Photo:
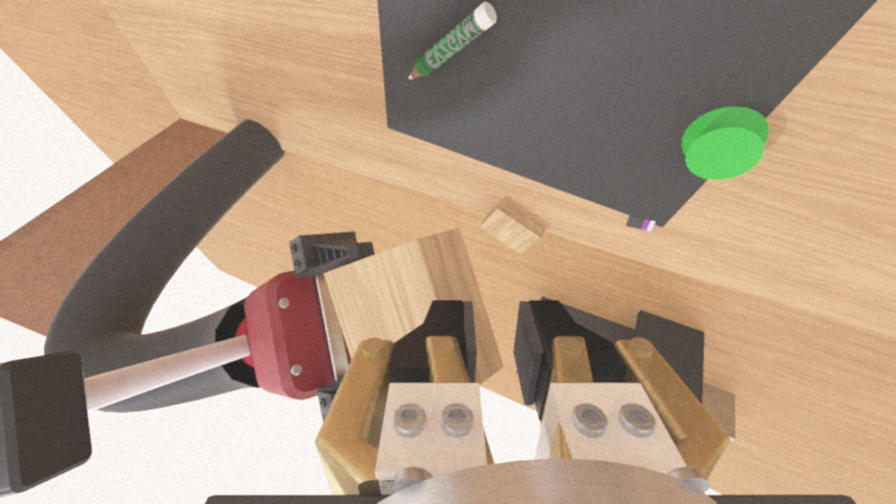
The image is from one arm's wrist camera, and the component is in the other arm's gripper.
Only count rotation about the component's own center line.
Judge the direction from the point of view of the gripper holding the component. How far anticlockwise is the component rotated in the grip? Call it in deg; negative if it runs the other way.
-8
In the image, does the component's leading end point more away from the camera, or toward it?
toward
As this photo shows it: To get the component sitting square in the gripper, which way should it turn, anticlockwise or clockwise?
clockwise
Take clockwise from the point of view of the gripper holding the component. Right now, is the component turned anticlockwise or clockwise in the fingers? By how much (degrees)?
8 deg clockwise
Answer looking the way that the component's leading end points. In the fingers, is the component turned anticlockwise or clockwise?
clockwise
